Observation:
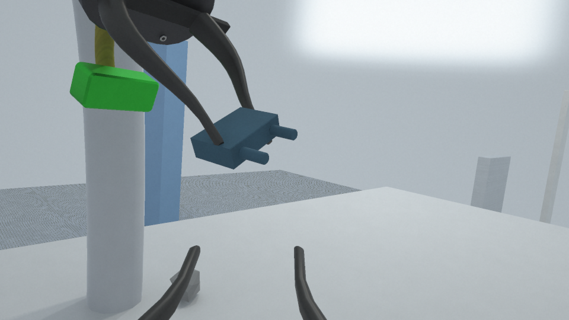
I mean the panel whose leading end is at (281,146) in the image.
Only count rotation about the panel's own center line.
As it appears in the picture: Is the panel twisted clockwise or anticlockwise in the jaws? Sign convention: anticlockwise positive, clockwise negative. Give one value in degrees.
27
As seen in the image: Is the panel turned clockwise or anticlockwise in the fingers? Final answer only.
anticlockwise
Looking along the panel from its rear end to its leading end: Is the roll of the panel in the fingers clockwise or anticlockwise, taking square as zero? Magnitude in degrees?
clockwise, 27 degrees
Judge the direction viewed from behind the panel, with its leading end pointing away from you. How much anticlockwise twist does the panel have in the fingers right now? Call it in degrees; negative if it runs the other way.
-27
